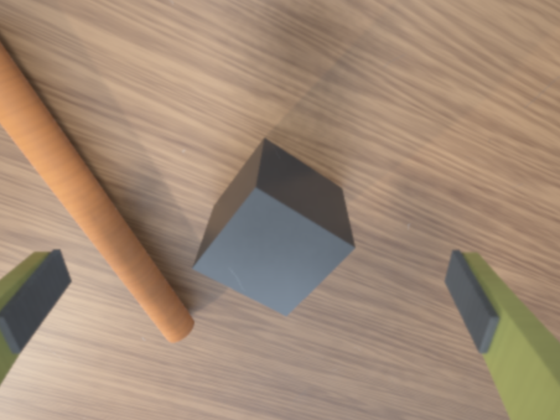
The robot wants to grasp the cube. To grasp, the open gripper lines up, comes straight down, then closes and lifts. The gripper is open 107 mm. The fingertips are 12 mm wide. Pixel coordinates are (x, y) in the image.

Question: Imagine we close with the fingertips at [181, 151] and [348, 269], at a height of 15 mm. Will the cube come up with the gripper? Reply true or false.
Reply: true
